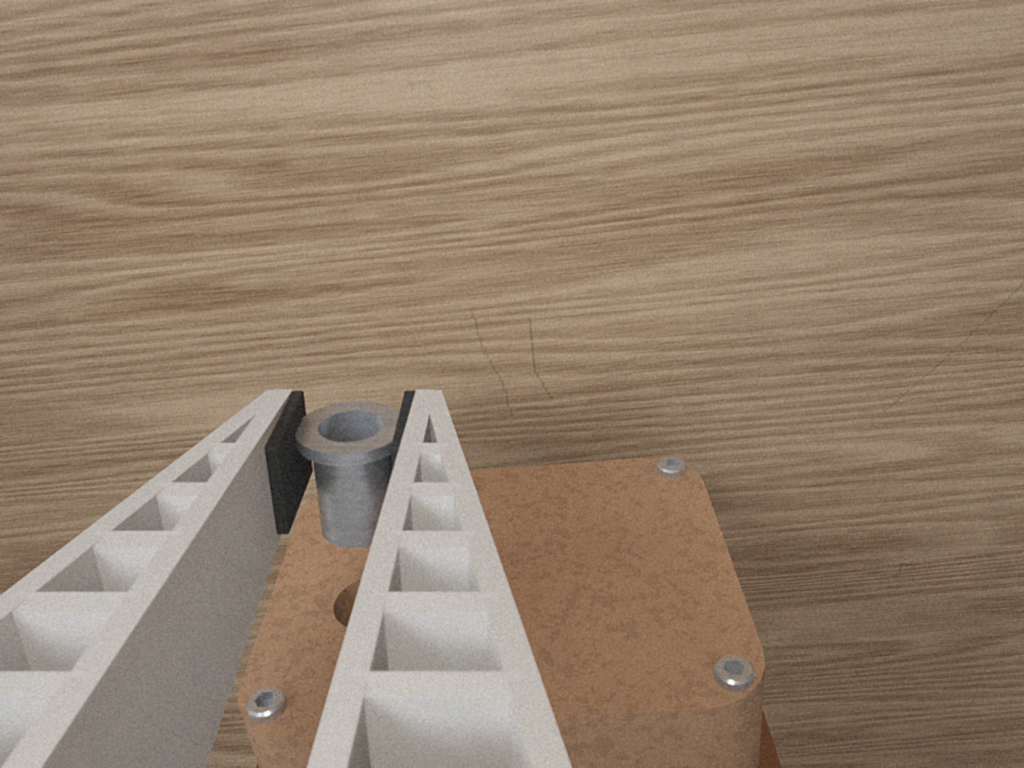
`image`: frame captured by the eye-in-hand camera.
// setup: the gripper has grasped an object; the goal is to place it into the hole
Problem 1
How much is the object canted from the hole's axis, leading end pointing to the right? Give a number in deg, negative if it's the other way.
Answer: -5.1
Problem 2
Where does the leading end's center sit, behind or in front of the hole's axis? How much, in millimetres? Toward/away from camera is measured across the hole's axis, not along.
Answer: 0.4 mm in front
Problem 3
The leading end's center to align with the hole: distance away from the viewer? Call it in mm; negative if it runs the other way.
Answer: 0.4
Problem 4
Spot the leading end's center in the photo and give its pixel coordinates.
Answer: x=359, y=524
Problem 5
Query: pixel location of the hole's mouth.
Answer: x=373, y=601
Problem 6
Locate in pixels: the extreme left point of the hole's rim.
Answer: x=333, y=611
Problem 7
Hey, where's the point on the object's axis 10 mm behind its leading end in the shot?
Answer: x=354, y=472
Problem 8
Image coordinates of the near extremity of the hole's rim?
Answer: x=378, y=628
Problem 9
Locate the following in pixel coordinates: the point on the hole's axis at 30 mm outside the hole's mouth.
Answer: x=342, y=452
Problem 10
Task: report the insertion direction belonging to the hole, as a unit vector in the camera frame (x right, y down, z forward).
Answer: [0.09, 0.88, 0.47]
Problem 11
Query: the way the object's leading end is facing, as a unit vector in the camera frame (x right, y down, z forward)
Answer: [0.00, 0.90, 0.45]
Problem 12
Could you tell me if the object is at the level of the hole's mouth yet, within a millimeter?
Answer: no
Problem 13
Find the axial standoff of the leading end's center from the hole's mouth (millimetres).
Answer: 16.4
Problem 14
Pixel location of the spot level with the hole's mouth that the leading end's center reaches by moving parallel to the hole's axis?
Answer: x=375, y=602
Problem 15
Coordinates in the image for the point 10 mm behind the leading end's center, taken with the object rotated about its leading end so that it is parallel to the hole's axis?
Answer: x=349, y=473
